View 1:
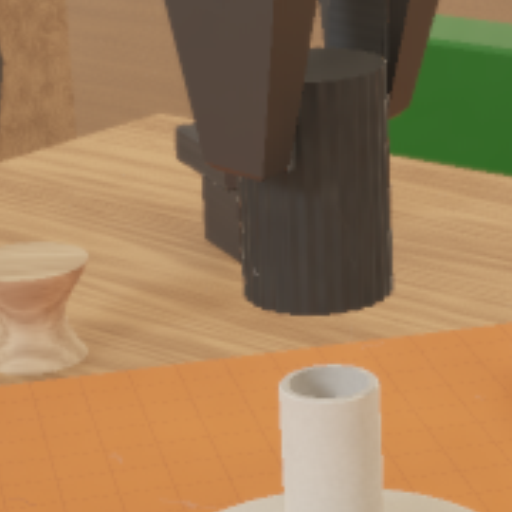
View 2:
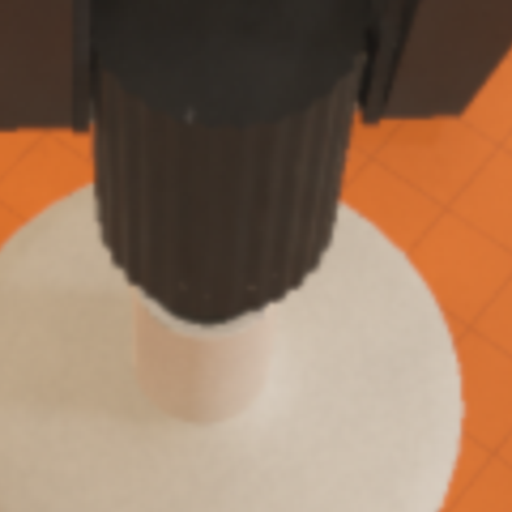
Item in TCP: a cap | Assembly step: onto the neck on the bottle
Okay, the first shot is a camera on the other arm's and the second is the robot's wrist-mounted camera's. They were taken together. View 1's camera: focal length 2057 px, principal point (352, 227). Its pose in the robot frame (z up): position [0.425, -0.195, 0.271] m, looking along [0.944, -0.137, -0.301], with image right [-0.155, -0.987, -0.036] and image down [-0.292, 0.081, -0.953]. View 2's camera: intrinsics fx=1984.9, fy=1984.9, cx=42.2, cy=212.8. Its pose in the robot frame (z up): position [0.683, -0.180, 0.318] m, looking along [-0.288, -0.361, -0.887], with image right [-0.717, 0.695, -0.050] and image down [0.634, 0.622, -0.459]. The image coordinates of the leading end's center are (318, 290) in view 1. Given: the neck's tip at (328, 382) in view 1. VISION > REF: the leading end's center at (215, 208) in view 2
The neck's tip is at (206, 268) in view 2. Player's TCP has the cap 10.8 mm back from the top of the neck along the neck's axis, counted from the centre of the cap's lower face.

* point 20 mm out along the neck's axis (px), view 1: (321, 208)
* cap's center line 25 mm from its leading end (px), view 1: (308, 65)
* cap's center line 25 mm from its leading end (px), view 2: (227, 6)
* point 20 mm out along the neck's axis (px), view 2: (213, 133)
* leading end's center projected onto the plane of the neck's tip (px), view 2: (211, 276)
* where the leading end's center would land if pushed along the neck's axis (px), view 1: (322, 382)
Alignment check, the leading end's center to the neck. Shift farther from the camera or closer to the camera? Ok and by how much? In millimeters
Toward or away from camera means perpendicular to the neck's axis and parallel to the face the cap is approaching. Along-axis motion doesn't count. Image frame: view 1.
0 mm
